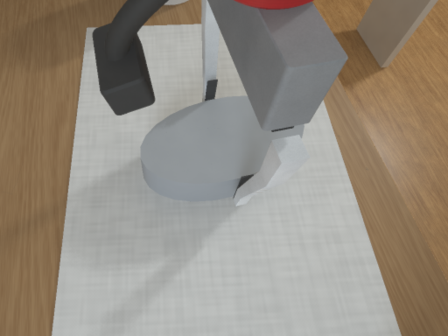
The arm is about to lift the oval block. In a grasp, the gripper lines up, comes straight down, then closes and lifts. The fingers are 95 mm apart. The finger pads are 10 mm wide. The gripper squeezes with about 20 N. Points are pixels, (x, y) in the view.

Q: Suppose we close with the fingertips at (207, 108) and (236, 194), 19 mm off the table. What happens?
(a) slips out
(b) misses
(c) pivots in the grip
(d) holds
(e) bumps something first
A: d
